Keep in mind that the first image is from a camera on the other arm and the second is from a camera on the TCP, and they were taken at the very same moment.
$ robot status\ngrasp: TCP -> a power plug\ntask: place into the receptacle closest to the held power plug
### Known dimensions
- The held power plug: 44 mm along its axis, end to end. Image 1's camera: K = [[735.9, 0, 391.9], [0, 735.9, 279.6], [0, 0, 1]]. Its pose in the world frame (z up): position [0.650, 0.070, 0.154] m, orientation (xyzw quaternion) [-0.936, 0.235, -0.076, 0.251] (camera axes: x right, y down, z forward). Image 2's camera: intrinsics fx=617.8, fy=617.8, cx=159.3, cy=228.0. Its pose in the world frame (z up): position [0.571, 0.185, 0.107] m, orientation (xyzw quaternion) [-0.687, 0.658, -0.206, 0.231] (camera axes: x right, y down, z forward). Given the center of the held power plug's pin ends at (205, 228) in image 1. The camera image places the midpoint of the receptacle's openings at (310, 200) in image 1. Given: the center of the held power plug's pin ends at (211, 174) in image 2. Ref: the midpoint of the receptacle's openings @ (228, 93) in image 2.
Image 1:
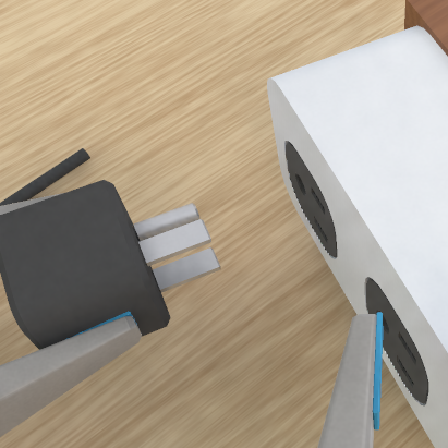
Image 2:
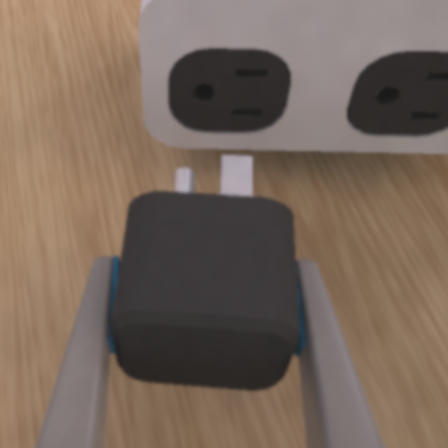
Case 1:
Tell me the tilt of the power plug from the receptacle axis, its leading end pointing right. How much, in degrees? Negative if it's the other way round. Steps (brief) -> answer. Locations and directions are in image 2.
Leading end at (211, 174)
30 mm back along its center line: (205, 291)
If it were straight, that would be at (210, 291)
The difference has a component of 5.9 px left
At about 5.16 px/mm, that's 5.9 / 5.16 = 1.1 mm
Its back end leans asin(1.1 / 30) = 2° that way, so its leading end points right
Final answer: +2

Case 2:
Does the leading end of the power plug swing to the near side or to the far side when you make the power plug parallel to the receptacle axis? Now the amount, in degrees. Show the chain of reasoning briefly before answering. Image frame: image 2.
Leading end at (211, 174)
30 mm back along its center line: (205, 291)
If it were straight, that would be at (210, 291)
The difference has a component of 0.1 px to the near side
At about 2.61 px/mm, that's 0.1 / 2.61 = 0.0 mm
Its back end leans asin(0.0 / 30) = 0° that way
Final answer: 0°

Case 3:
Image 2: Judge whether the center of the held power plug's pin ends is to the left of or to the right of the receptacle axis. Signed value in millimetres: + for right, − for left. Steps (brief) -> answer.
Leading end at (211, 174), receptacle at (228, 93)
Gap along the axis ≈ 26.7 mm
Pushed straight in, it lands at (211, 93)
Its miss has a component of 17.1 px left
Scale that way ≈ 4.06 px/mm
Offset = 17.1 / 4.06 = 4.2 mm
Final answer: -4.2

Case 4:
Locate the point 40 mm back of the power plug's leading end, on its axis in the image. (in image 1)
(41, 289)

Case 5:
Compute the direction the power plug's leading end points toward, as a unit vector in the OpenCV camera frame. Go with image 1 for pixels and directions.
[0.90, -0.37, 0.24]

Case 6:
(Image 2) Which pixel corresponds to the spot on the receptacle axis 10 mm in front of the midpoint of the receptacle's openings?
(228, 122)

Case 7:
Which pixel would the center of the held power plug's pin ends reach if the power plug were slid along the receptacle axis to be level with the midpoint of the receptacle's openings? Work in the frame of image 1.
(303, 188)
